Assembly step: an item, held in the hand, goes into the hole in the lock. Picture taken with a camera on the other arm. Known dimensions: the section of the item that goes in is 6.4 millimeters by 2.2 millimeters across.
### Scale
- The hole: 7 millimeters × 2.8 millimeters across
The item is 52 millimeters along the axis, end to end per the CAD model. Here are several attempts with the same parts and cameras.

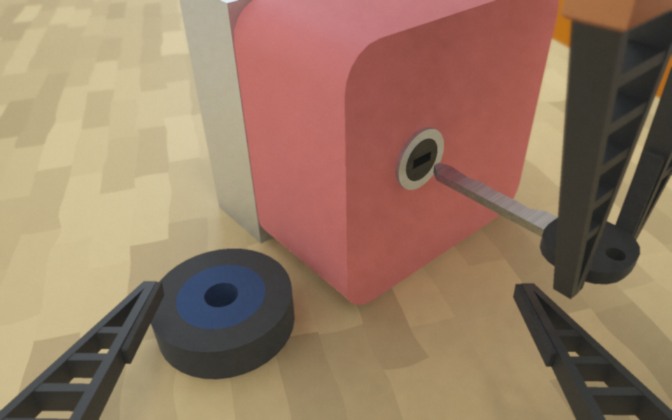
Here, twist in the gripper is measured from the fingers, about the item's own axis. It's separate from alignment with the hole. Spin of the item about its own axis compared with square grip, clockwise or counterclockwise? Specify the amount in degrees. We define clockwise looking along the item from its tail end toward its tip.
0 deg

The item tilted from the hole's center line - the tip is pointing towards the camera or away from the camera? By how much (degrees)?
0 deg
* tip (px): [436, 167]

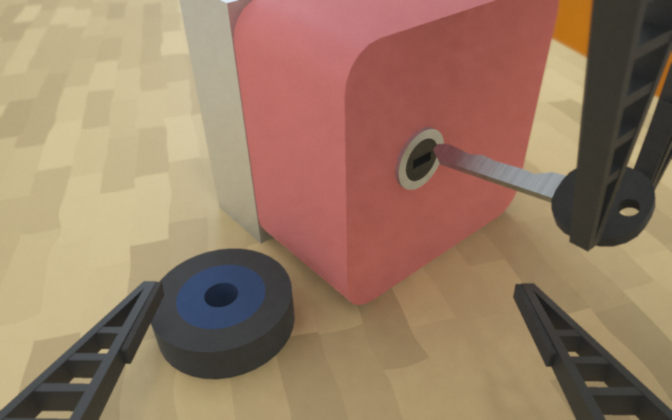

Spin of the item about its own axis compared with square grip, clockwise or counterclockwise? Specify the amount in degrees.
counterclockwise, 28 deg

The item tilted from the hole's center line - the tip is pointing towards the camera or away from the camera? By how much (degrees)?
away, 2 deg
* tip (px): [436, 149]

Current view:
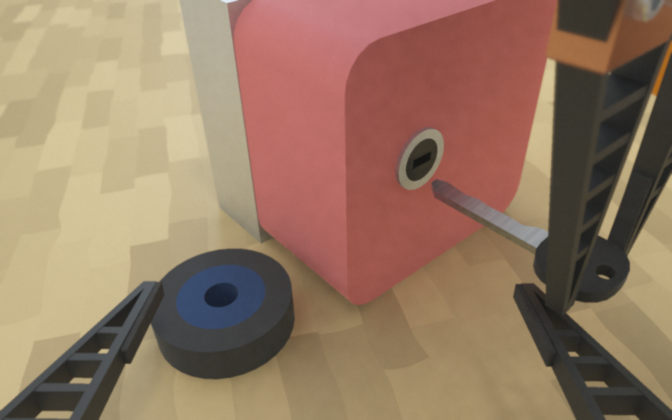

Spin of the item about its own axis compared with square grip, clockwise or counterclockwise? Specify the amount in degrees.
counterclockwise, 6 deg

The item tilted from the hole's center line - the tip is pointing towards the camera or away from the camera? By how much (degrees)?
0 deg
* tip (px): [433, 183]

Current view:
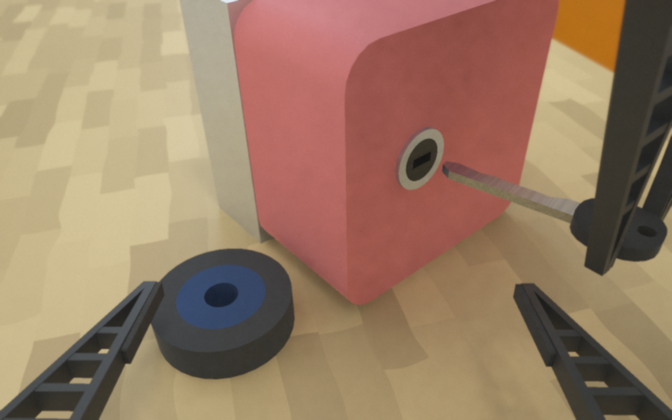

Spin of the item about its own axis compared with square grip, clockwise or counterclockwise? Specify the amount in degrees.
clockwise, 2 deg

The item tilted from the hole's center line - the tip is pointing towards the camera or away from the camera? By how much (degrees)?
towards, 9 deg
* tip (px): [444, 166]

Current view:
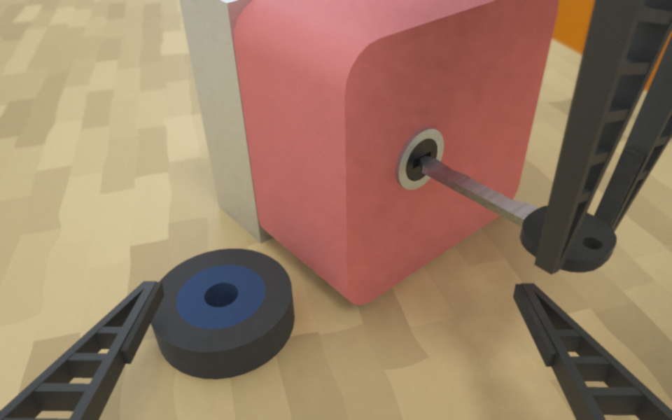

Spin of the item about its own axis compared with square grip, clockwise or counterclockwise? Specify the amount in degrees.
counterclockwise, 15 deg

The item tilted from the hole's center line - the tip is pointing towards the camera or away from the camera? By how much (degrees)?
0 deg
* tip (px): [422, 160]

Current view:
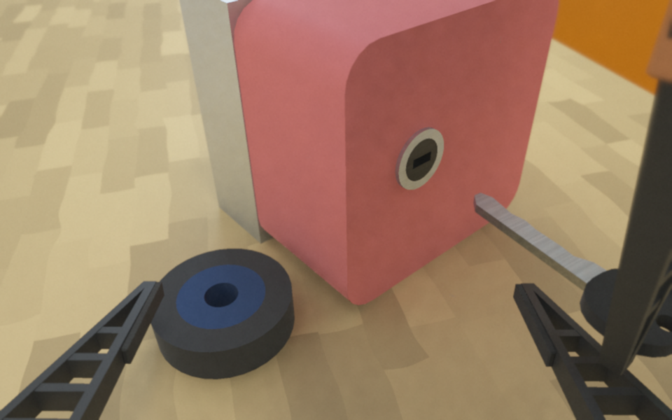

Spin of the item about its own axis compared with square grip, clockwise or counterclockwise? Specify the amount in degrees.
0 deg

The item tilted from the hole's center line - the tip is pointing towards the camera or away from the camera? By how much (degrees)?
away, 7 deg
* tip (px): [476, 197]

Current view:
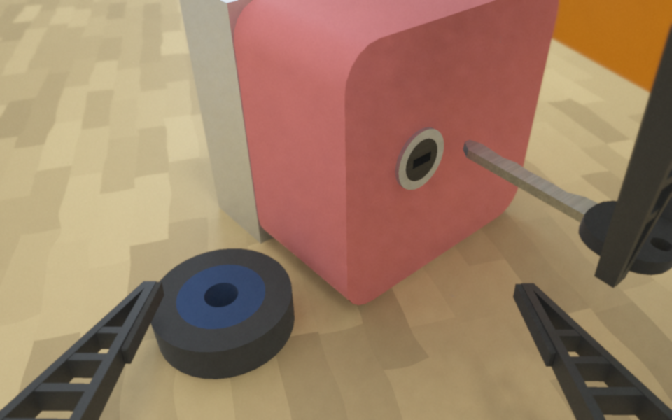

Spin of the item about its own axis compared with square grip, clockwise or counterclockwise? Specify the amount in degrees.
0 deg

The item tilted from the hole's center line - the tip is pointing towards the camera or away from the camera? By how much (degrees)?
towards, 1 deg
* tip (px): [466, 144]

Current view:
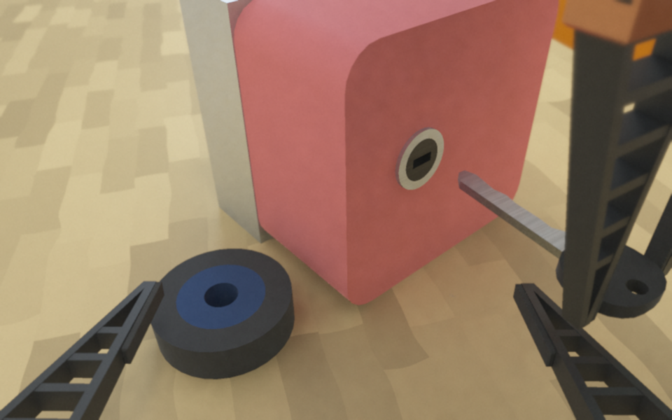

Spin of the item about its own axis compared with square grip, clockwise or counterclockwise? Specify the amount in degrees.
0 deg

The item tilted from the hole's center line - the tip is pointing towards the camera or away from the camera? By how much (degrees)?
away, 7 deg
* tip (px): [461, 175]
